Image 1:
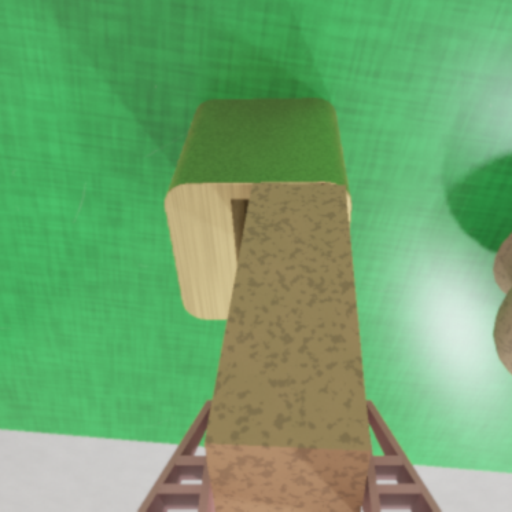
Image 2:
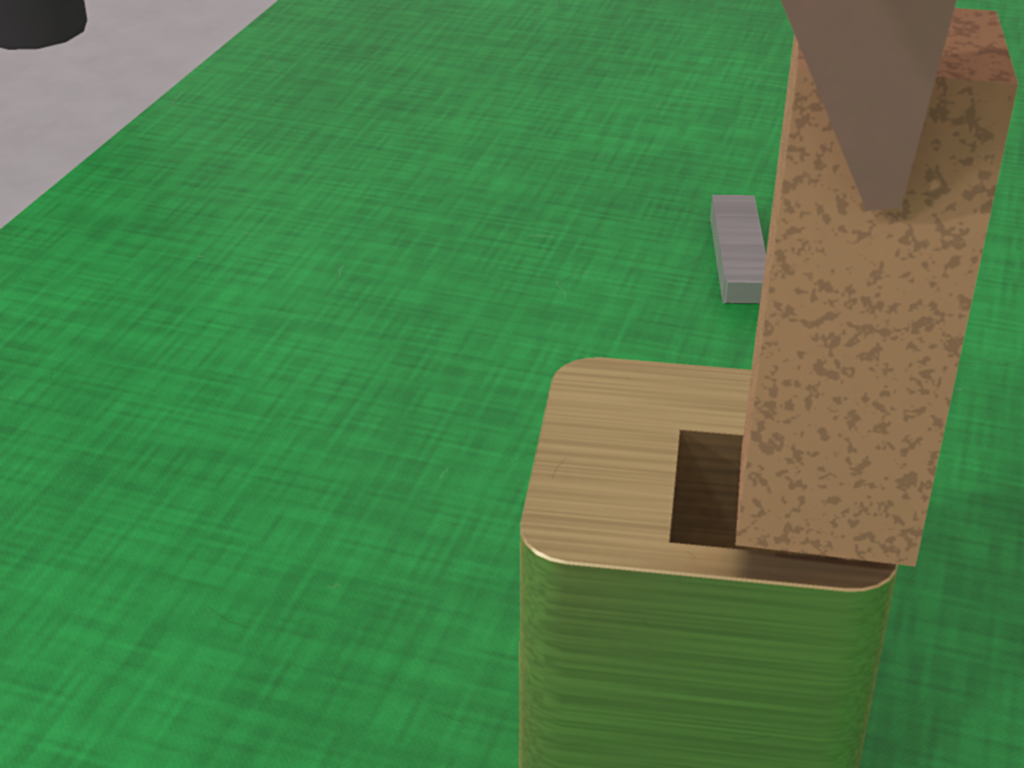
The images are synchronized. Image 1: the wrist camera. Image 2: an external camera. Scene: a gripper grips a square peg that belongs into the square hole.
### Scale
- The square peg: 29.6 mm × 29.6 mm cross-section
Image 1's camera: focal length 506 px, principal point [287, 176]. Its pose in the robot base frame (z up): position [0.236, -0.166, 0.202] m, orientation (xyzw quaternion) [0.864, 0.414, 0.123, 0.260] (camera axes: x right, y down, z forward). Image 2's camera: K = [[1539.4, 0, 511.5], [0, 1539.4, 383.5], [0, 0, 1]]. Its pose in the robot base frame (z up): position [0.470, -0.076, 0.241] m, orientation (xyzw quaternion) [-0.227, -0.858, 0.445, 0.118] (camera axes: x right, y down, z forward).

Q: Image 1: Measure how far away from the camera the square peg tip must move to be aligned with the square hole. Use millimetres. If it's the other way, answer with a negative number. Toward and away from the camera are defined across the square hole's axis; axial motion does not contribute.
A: 10
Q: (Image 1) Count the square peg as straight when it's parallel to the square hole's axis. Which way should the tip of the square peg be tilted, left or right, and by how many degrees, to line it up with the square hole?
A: Left, 2 degrees
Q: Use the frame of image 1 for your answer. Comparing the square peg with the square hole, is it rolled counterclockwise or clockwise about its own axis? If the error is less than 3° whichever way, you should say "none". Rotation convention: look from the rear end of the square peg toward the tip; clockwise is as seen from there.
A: none
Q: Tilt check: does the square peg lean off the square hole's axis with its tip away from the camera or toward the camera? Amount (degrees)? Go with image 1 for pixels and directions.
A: 1° away
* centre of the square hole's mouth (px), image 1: [280, 236]
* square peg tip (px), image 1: [298, 220]
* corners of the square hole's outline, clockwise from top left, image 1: [230, 199], [329, 197], [326, 270], [237, 271]
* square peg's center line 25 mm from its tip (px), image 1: [296, 273]
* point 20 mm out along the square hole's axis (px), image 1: [280, 277]
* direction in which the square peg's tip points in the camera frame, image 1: [0.04, -0.54, 0.84]
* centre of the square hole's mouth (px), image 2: [766, 491]
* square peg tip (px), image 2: [824, 502]
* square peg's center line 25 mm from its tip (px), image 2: [844, 382]
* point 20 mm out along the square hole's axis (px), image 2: [777, 401]
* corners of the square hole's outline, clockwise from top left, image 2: [679, 429], [855, 445], [862, 561], [668, 542]
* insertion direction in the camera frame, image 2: [0.00, 0.82, 0.58]
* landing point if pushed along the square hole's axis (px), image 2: [821, 518]
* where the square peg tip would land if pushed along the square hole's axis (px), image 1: [298, 214]
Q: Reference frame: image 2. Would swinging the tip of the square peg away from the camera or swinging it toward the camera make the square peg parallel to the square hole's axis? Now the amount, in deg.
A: 2° away
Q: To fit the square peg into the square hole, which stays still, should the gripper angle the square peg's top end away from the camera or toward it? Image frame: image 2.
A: Angle the top end 2 degrees toward the camera.
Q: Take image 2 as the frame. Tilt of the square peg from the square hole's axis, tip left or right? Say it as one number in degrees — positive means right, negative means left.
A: -1
